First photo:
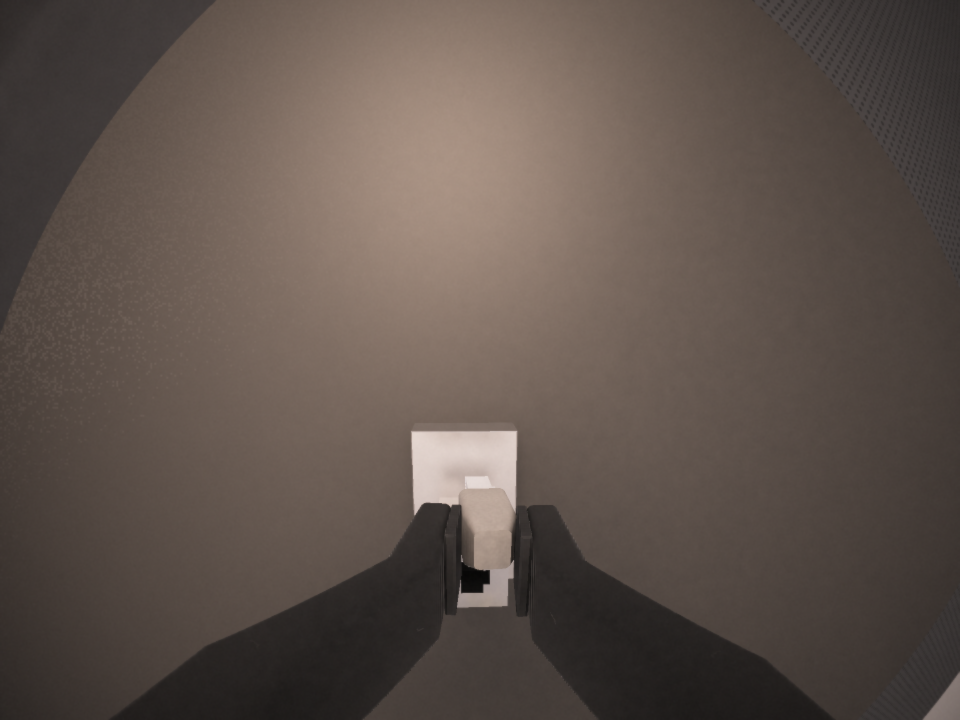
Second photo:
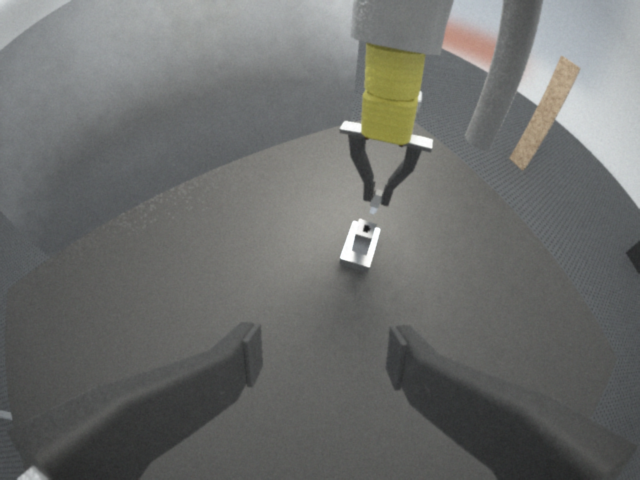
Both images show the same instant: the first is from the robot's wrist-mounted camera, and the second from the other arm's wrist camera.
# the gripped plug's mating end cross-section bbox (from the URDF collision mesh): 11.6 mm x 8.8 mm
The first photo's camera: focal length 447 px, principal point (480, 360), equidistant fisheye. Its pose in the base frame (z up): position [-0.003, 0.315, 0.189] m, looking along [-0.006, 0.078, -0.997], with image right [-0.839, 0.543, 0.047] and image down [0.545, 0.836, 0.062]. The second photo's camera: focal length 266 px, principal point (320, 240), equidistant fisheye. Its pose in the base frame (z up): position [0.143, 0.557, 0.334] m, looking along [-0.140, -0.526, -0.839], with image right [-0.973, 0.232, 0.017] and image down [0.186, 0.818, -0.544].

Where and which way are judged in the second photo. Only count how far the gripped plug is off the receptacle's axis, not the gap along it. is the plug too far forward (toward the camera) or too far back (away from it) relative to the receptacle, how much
too far back, 30.5 mm

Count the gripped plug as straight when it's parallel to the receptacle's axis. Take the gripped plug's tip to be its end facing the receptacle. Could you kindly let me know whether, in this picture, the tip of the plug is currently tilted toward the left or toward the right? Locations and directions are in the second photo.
The tip is tilted toward the left.
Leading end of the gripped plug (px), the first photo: (476, 494)
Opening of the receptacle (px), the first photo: (472, 577)
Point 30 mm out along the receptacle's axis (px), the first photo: (475, 633)
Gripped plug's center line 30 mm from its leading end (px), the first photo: (489, 538)
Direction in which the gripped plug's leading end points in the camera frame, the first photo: [-0.11, -0.06, 0.99]
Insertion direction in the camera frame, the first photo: [-0.05, -0.06, 1.00]
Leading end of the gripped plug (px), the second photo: (372, 210)
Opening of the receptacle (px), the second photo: (366, 228)
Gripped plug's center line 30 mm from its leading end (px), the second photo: (378, 195)
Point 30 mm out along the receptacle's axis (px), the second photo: (370, 214)
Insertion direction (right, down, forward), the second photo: [-0.02, 0.54, 0.84]
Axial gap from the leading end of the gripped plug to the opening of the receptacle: 2.1 mm
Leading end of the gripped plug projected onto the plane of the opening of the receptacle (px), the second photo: (372, 211)
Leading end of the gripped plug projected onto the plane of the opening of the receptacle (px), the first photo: (475, 492)
